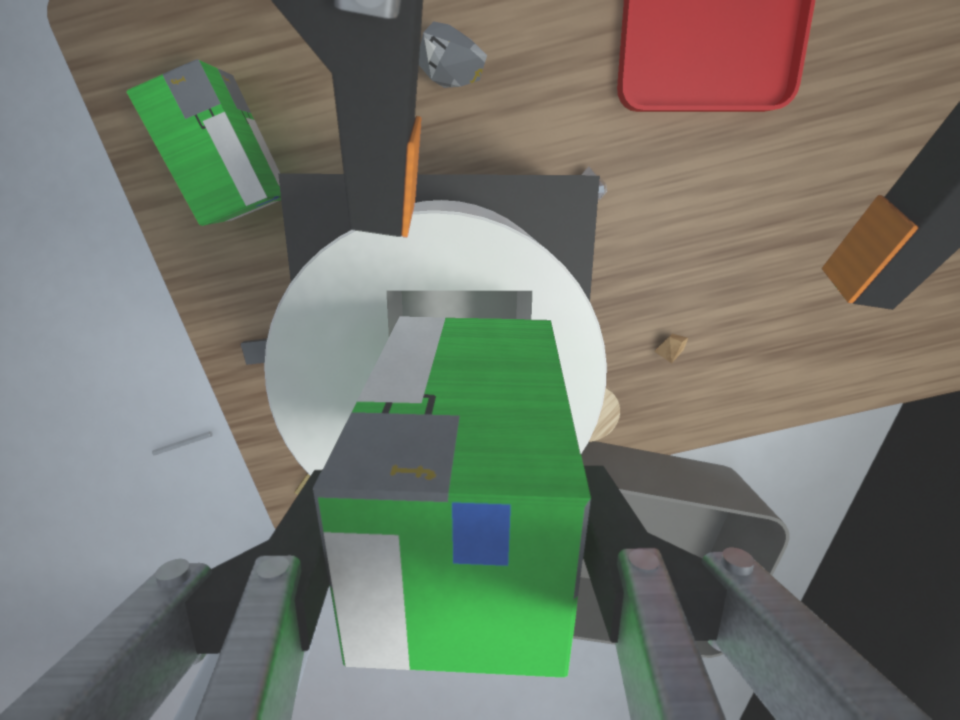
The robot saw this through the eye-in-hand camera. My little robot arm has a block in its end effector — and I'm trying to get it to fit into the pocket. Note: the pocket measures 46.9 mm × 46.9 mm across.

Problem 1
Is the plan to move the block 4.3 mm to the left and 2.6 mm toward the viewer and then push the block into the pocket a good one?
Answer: No. Tilt the block's back end 5.0° to the right and 6.3° toward the viewer, pivoting on its tip. Then make that move, and guide it straight in.
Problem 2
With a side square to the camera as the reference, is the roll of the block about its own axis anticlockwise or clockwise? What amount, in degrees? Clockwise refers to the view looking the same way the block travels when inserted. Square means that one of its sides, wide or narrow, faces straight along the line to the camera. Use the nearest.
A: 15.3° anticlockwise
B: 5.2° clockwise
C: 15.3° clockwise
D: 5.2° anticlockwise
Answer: D
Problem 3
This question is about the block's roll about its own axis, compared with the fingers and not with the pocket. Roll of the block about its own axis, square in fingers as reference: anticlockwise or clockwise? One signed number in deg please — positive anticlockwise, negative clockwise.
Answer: 0.3
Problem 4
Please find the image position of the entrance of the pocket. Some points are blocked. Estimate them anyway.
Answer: (460, 359)
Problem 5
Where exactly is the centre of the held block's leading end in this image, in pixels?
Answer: (474, 383)
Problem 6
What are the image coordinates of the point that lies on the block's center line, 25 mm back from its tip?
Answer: (470, 428)
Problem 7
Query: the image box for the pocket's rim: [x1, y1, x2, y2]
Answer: [386, 290, 532, 423]
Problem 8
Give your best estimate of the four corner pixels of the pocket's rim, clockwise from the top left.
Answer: (386, 290), (532, 290), (527, 421), (393, 423)
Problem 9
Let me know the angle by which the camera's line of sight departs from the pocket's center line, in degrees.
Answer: 19.7
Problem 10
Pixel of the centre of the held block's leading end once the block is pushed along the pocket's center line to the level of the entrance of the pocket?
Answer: (473, 366)
